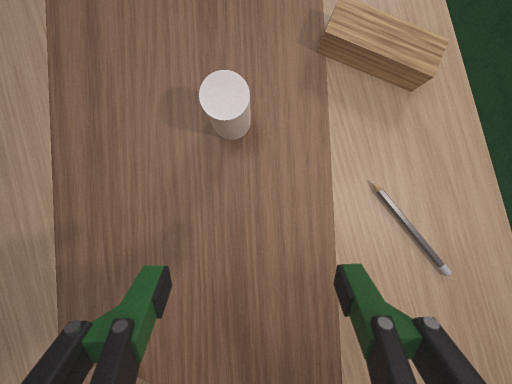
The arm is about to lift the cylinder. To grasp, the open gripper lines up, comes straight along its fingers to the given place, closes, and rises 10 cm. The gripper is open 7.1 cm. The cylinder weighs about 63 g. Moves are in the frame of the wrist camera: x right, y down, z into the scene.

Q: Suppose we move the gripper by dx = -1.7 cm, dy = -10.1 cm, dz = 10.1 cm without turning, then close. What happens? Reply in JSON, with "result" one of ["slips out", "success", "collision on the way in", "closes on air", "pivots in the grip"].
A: {"result": "success"}

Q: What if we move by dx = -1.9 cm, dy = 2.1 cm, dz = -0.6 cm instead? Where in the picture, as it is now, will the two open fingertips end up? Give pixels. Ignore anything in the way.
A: (119, 332) and (292, 330)

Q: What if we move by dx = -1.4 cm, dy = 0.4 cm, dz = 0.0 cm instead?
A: (138, 284) and (302, 283)

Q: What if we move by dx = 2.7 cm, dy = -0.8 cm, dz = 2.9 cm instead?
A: (237, 243) and (368, 242)

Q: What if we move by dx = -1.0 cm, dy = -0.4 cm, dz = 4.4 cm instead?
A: (177, 244) and (297, 244)
